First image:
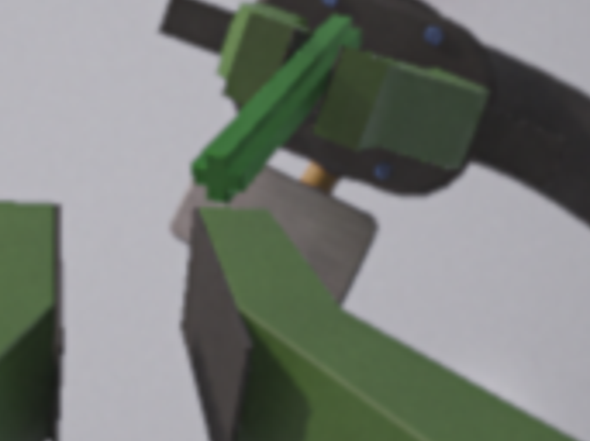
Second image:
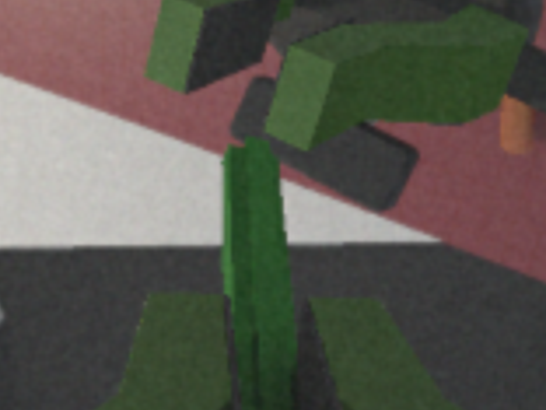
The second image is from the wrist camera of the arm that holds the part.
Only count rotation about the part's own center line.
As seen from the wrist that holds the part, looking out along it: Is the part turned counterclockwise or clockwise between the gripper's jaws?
Clockwise
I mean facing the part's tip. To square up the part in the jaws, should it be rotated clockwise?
Yes
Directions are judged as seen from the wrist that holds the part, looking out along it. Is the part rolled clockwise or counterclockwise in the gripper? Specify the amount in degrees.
14° clockwise
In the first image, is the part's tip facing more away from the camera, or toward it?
Toward
